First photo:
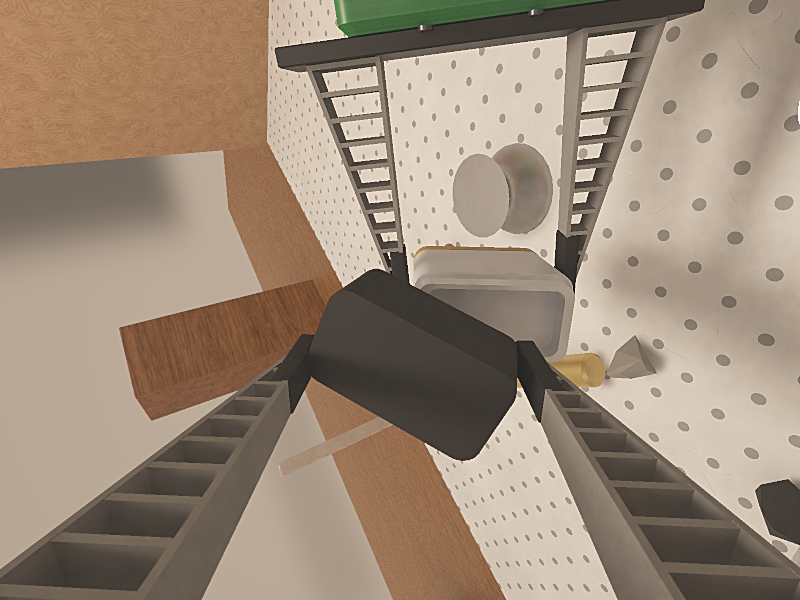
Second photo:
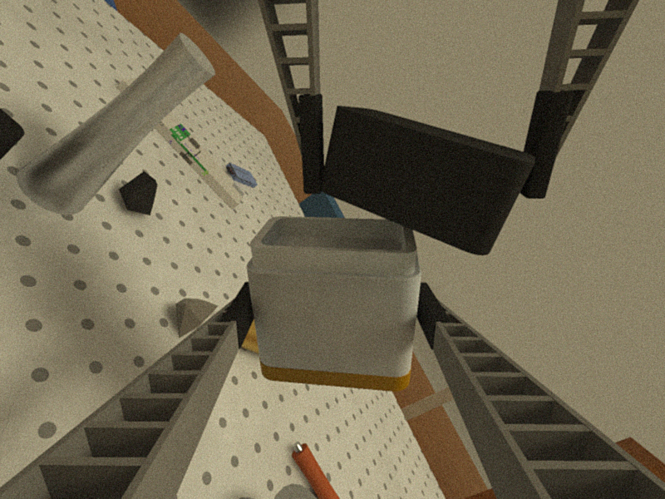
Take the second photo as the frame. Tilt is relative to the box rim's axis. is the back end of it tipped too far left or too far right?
right
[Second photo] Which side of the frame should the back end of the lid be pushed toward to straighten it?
Left
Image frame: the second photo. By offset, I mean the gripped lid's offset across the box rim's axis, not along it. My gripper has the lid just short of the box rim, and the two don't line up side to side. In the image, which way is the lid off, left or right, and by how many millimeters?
Right, 26.2 mm
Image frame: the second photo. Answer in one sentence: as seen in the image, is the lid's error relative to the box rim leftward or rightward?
Its error is rightward.
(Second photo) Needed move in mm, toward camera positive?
4.2 mm
